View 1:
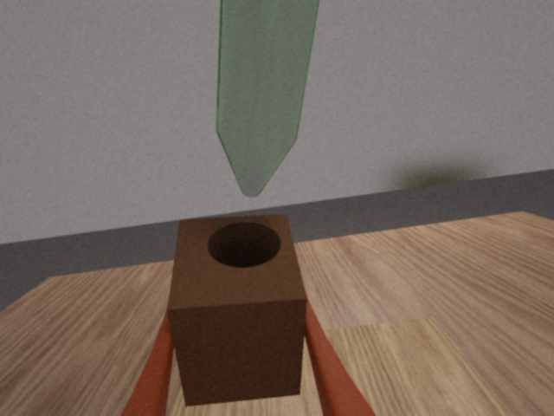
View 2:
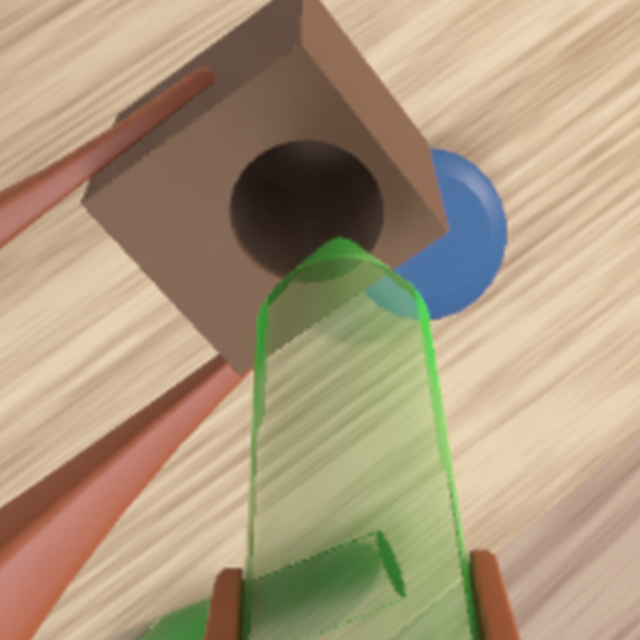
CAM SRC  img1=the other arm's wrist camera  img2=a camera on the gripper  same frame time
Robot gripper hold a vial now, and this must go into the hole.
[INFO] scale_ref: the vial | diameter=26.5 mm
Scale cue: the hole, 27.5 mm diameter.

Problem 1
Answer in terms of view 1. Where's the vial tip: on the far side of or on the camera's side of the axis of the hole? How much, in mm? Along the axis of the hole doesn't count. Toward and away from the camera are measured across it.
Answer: Far side, 4 mm
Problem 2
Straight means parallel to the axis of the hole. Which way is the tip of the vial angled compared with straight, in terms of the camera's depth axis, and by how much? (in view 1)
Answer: Away from the camera, 3.5°
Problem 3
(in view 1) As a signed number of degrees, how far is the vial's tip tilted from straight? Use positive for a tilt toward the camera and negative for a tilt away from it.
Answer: -3.5°
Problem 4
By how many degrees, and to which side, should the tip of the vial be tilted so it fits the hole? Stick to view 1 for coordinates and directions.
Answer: 5.8° to the right
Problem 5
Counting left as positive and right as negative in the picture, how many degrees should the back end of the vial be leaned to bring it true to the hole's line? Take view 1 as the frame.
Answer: 5.8°
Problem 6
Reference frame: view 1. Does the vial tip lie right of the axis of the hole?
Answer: Yes
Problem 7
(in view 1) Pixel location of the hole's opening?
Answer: (244, 243)
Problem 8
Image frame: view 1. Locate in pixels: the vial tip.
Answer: (250, 192)
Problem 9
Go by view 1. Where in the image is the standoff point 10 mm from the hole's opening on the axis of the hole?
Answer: (243, 221)
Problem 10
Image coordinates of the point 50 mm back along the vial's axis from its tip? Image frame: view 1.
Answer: (265, 47)
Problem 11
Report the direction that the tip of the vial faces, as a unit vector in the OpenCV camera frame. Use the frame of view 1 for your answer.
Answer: [-0.12, 0.80, 0.59]
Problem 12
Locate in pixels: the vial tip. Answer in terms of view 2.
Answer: (339, 255)
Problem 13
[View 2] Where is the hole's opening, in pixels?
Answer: (307, 213)
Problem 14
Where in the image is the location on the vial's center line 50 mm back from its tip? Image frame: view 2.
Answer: (349, 438)
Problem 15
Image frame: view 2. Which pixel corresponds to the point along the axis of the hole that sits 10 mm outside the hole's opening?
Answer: (307, 234)
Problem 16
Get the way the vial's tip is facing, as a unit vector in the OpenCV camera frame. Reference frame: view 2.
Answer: [-0.13, -0.53, 0.84]
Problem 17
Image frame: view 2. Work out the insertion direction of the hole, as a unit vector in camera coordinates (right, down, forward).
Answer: [-0.13, -0.43, 0.89]
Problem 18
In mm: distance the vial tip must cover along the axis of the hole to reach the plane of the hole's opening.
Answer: 19 mm
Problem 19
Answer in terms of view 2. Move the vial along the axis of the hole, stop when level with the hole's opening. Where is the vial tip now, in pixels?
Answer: (337, 213)
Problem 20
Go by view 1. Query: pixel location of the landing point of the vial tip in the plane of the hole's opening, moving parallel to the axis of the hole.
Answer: (252, 235)
